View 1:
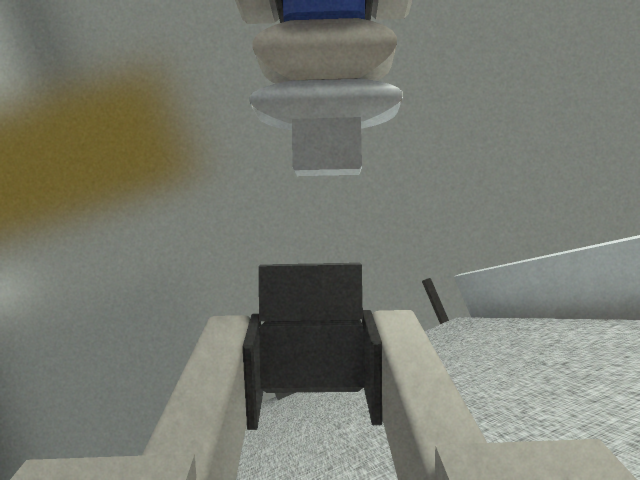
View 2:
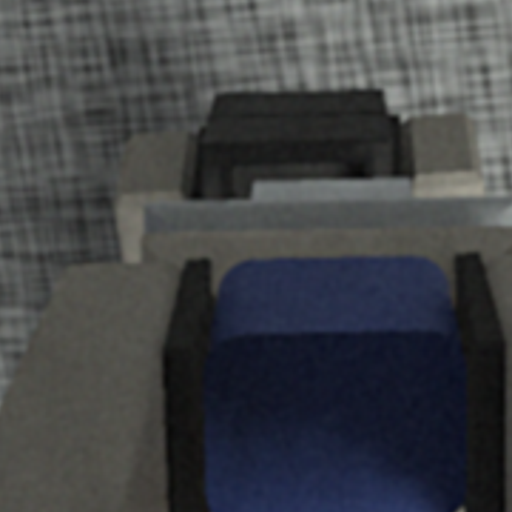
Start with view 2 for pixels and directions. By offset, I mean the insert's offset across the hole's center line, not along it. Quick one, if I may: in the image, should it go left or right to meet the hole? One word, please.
left

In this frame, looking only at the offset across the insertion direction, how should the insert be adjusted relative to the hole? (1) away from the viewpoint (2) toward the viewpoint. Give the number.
1
